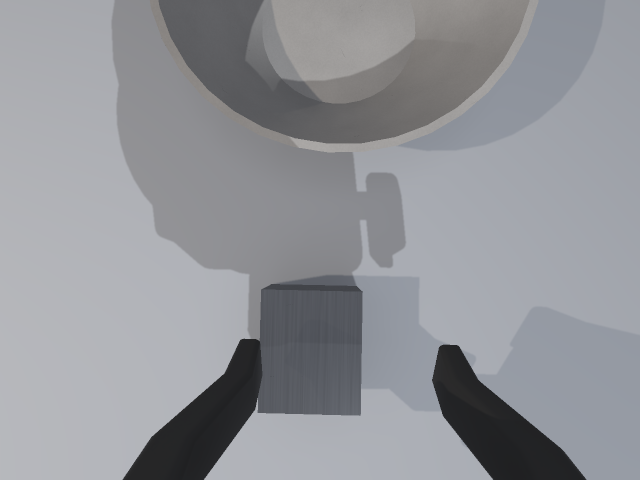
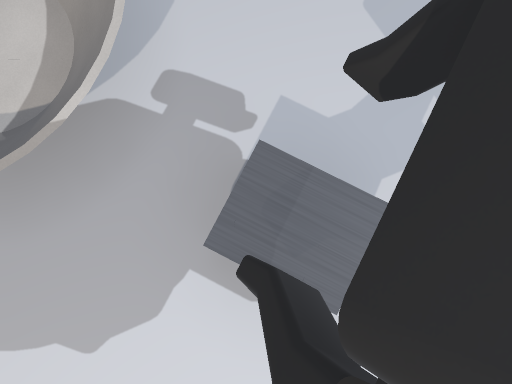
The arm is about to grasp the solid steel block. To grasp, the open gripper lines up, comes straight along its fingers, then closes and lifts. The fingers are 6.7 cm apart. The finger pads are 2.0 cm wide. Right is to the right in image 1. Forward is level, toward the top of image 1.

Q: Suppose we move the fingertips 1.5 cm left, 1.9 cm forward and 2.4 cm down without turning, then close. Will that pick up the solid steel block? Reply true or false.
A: true

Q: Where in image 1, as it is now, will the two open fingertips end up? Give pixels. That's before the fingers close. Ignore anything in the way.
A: (236, 303) and (385, 307)
